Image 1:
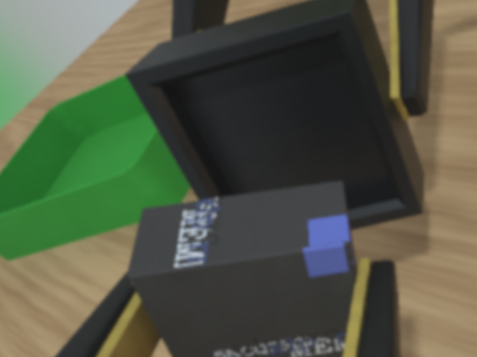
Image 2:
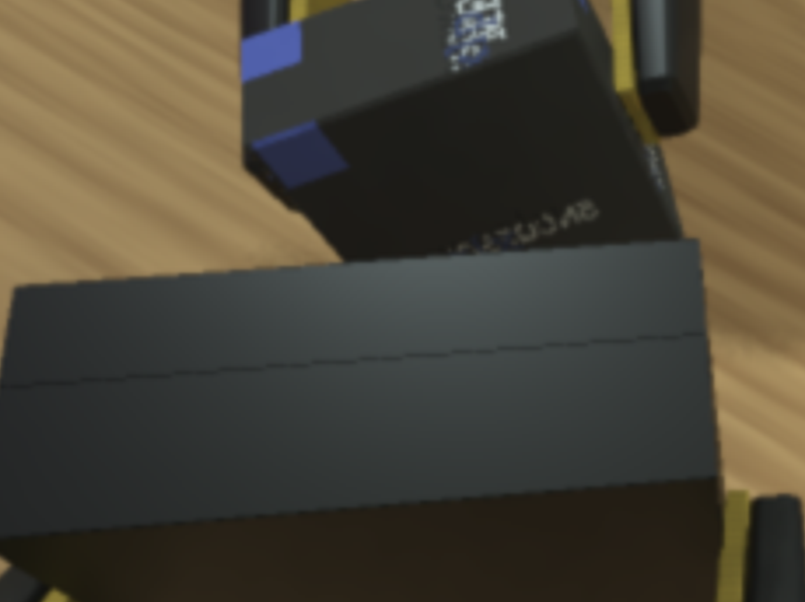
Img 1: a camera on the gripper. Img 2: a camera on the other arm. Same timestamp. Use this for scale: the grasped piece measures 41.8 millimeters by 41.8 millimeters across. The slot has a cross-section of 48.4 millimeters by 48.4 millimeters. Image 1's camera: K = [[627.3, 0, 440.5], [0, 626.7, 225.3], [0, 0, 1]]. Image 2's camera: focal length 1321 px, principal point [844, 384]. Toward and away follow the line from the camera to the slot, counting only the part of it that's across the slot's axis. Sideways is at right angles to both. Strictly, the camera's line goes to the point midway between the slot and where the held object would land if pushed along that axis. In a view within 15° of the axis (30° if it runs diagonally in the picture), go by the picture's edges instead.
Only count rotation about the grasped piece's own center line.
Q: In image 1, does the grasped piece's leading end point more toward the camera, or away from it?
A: Away

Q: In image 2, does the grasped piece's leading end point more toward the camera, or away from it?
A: Toward

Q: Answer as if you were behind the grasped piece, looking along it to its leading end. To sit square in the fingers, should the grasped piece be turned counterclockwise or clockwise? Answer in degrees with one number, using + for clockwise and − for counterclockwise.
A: -0.8
